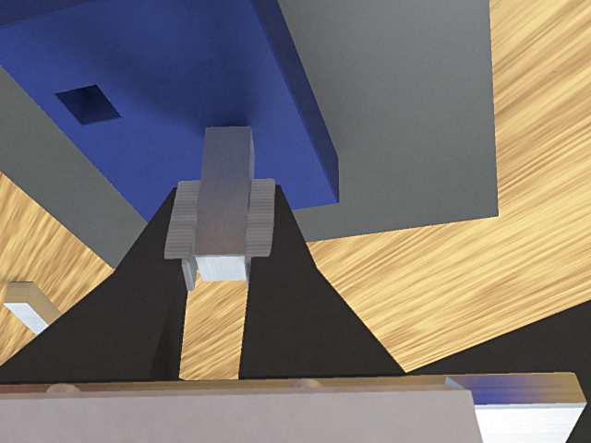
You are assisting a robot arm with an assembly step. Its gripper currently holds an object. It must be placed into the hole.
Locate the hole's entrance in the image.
(88, 106)
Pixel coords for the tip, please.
(230, 140)
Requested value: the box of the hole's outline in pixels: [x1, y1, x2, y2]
[54, 85, 121, 125]
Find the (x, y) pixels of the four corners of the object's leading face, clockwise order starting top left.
(205, 126), (251, 125), (254, 154), (211, 155)
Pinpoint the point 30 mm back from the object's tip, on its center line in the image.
(224, 244)
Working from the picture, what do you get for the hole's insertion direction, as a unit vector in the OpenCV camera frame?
[0.02, -0.84, 0.54]
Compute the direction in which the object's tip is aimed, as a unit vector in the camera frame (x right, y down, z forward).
[-0.01, -0.83, 0.56]
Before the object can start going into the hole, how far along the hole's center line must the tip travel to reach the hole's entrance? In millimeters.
3 mm
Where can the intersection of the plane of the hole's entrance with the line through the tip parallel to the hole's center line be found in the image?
(231, 132)
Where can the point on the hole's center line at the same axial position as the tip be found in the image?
(86, 114)
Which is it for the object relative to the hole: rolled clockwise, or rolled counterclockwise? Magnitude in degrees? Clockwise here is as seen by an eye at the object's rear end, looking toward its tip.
clockwise, 16°
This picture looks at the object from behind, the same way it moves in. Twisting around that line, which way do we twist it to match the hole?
Counterclockwise.
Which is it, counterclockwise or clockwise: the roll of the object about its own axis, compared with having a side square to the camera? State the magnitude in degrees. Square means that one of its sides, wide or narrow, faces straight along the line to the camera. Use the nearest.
counterclockwise, 9°
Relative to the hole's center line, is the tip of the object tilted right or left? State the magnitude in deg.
left, 1°
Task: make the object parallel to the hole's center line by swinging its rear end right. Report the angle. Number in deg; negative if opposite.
-1
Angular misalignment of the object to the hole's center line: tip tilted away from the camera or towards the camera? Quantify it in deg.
away, 2°
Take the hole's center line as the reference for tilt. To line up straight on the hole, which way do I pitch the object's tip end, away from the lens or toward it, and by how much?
Toward the lens, 2°
